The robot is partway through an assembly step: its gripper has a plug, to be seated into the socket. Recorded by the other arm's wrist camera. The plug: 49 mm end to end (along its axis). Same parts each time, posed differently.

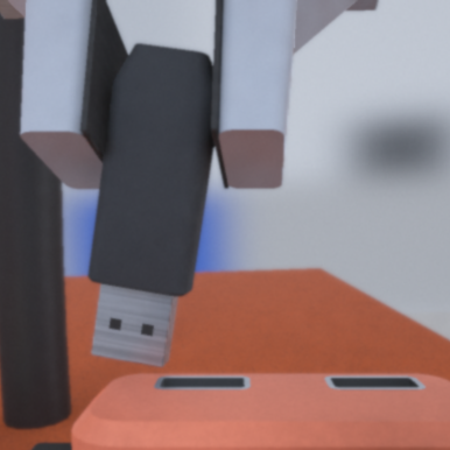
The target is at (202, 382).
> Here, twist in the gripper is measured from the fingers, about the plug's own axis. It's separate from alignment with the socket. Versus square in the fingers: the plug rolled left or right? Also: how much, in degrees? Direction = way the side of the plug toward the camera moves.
left, 2.2°

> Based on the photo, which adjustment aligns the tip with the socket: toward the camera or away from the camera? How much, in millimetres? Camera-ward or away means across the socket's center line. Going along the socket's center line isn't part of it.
toward, 7.9 mm

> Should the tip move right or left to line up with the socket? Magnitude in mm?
right, 11.4 mm

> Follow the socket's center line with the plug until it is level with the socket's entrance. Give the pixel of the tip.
(130, 371)

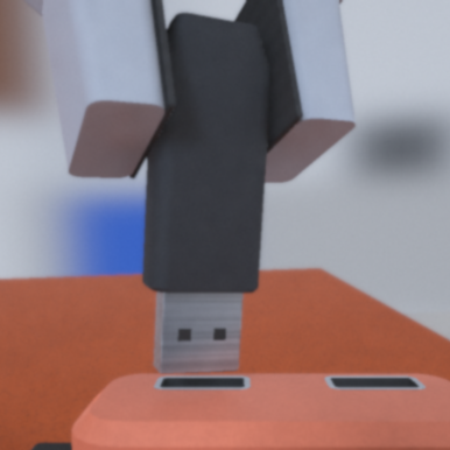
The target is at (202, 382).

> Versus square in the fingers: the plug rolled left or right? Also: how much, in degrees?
left, 3.6°

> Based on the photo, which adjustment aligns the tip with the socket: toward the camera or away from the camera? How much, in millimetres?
away, 2.5 mm

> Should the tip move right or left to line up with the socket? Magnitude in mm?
right, 1.0 mm

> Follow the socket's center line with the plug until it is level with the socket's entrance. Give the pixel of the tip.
(196, 387)

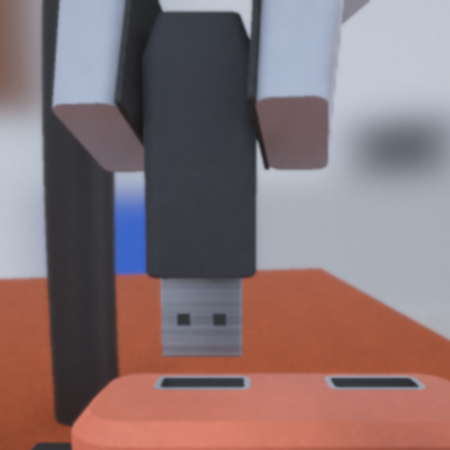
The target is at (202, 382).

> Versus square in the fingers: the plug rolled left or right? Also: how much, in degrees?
right, 8.9°

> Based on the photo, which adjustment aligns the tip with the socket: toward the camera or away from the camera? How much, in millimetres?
0.0 mm

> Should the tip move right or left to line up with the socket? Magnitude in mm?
0.0 mm

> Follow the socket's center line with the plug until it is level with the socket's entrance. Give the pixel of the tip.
(203, 382)

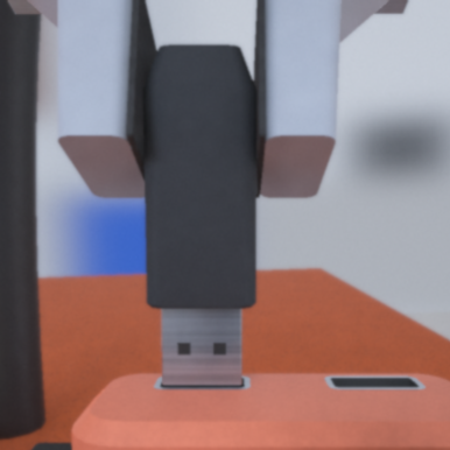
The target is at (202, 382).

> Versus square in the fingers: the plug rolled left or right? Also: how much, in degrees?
0.0°

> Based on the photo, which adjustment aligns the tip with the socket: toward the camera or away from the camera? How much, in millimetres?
0.0 mm

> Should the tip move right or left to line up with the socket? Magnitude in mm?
0.0 mm

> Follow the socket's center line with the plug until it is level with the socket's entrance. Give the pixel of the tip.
(202, 382)

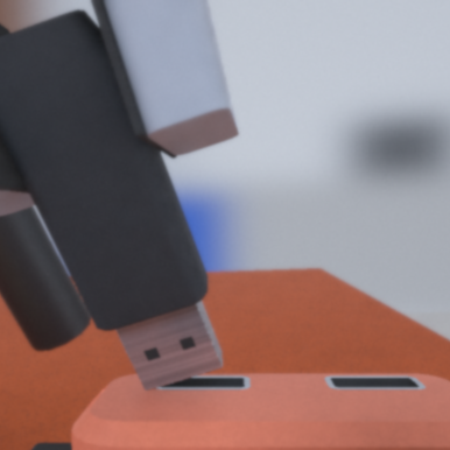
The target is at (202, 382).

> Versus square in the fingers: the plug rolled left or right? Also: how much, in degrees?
0.0°

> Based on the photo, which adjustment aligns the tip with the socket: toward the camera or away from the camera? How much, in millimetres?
away, 2.7 mm

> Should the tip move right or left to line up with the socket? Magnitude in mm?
right, 2.8 mm

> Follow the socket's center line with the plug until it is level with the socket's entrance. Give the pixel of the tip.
(184, 388)

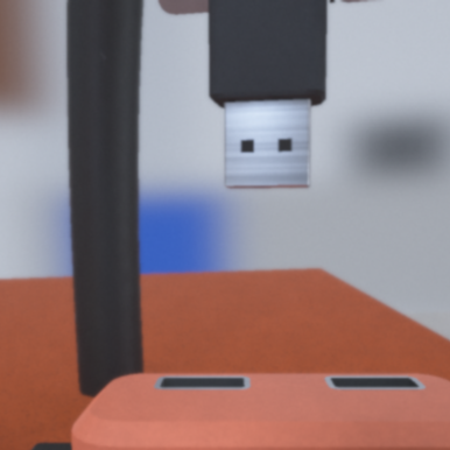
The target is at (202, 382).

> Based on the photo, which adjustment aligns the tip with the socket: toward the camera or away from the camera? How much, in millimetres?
away, 2.3 mm

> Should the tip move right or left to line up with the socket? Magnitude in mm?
left, 9.7 mm

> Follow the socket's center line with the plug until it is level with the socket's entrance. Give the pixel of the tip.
(266, 387)
